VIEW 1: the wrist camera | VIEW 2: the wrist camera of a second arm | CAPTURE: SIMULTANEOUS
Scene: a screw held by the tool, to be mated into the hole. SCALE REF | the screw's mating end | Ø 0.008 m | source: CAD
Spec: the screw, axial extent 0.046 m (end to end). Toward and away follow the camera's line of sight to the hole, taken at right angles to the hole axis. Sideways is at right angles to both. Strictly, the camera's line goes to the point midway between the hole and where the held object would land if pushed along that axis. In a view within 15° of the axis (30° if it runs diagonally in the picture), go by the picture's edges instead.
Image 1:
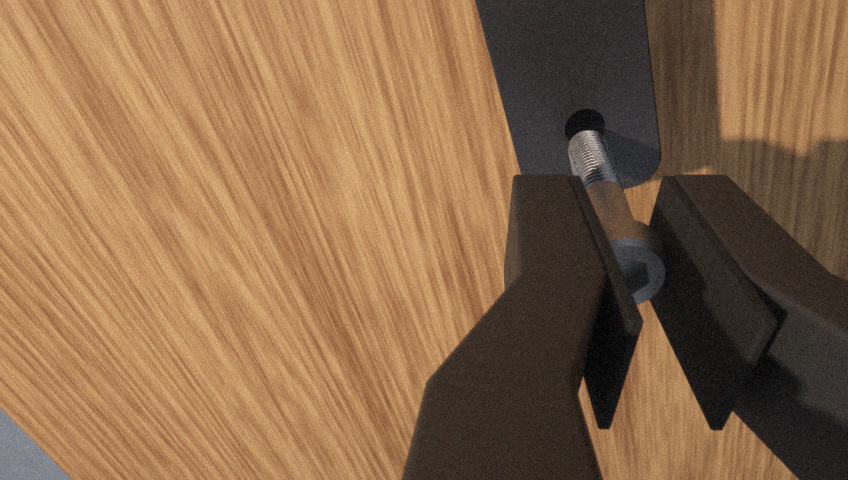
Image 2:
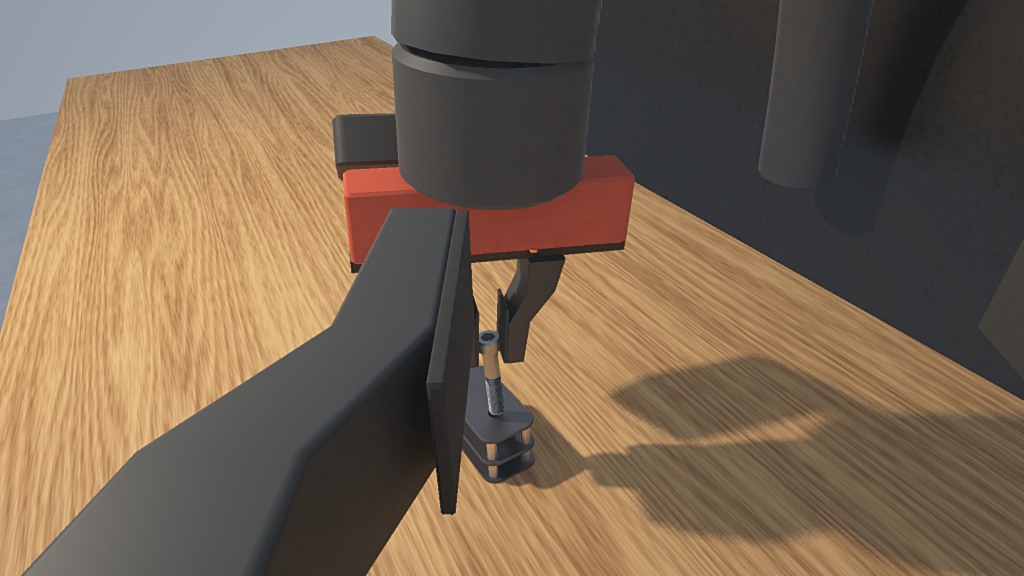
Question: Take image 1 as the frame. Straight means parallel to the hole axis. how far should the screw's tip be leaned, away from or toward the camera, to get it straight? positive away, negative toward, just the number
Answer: -2°

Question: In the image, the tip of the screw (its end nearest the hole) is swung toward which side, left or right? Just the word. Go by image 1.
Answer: right

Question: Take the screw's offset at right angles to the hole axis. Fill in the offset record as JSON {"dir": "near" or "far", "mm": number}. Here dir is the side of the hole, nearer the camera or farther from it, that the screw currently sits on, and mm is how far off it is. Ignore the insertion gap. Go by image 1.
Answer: {"dir": "far", "mm": 2.4}

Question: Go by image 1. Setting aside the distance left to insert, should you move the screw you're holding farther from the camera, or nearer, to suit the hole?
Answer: Nearer

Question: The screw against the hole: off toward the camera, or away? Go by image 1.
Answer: away

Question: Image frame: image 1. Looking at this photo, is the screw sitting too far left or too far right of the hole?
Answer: It's sitting too far left.
